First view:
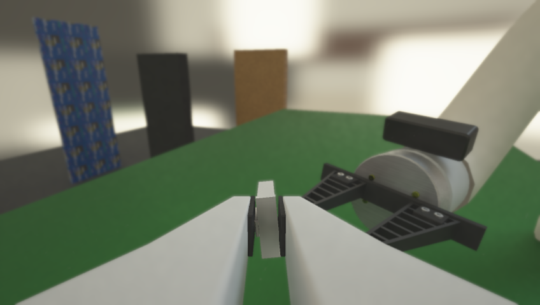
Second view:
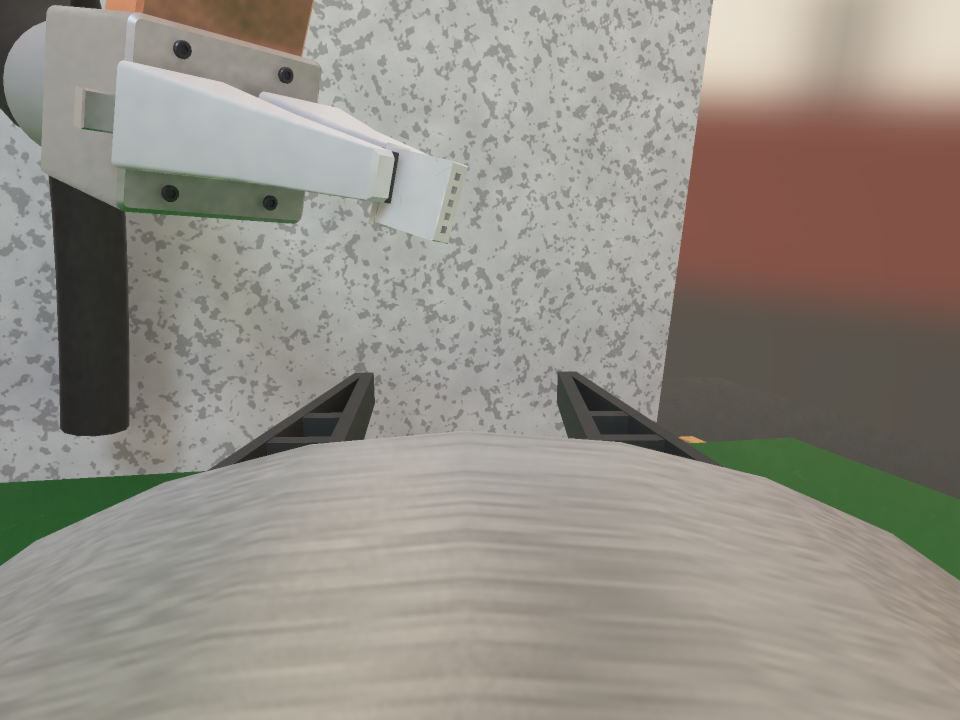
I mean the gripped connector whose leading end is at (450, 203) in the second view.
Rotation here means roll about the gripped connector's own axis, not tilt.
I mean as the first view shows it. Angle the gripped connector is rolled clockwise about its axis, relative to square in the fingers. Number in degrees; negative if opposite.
-6
